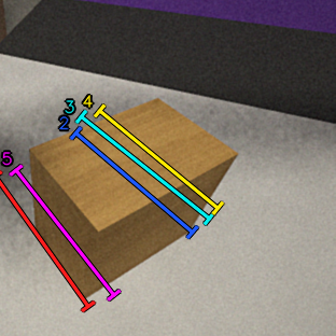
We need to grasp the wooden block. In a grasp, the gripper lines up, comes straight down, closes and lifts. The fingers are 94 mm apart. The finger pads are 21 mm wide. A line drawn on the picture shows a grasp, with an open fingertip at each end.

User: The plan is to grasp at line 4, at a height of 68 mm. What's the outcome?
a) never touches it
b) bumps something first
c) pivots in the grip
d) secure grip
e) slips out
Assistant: d
